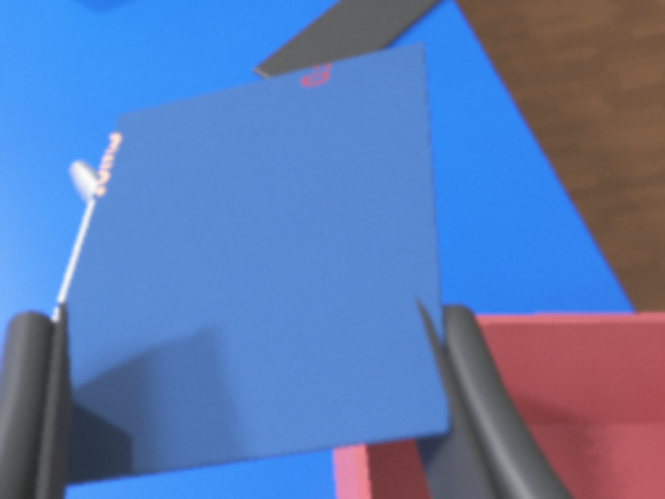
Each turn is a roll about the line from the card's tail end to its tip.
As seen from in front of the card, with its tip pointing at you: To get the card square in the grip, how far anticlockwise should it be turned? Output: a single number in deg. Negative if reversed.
19.6
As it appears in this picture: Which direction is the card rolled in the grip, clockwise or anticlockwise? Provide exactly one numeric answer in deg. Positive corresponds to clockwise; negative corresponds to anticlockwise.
-19.6
